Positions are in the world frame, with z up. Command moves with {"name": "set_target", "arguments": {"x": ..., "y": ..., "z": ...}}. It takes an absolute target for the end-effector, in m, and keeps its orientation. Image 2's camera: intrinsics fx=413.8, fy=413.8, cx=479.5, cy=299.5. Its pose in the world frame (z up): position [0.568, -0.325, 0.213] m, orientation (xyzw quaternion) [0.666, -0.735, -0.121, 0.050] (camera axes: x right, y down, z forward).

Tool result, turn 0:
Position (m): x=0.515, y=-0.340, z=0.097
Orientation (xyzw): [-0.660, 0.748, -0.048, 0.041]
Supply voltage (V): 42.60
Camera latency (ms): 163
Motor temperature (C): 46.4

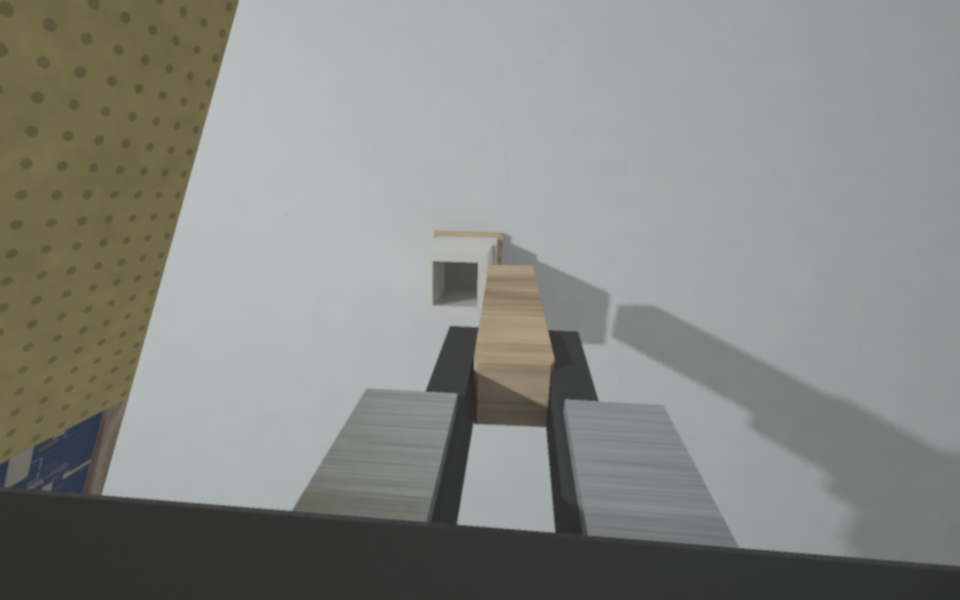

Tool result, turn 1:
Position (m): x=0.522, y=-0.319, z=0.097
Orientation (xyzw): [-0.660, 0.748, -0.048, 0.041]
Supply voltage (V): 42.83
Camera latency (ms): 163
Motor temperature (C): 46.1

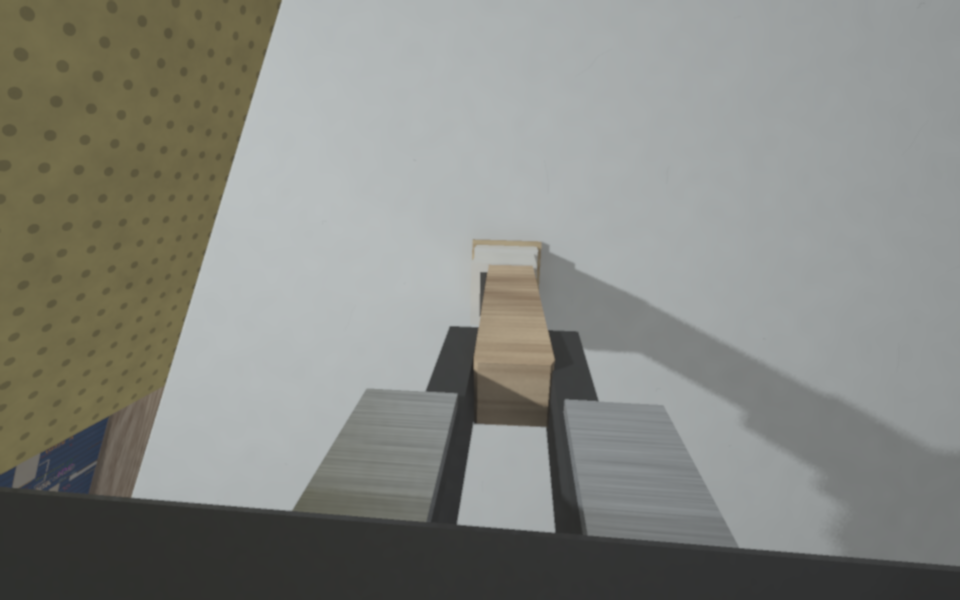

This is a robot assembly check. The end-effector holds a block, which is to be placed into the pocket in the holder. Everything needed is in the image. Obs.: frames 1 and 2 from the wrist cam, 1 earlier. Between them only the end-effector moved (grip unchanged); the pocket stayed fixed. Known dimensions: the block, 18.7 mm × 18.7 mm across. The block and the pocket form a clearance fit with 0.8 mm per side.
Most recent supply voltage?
42.83 V
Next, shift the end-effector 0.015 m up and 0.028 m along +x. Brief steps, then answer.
Now at x=0.522, y=-0.319, z=0.097
Move by x=0.028, y=0.000, z=0.015
x: 0.522 + 0.028 = 0.550
y: -0.319 + 0.000 = -0.319
z: 0.097 + 0.015 = 0.112
=> {"name": "set_target", "arguments": {"x": 0.550, "y": -0.319, "z": 0.112}}
